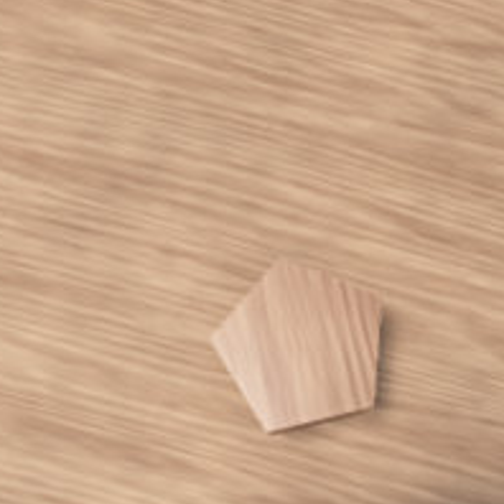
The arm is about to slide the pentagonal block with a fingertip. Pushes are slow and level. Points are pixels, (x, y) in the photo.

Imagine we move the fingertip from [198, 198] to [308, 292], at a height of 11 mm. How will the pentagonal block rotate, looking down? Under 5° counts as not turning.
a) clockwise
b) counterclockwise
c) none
a
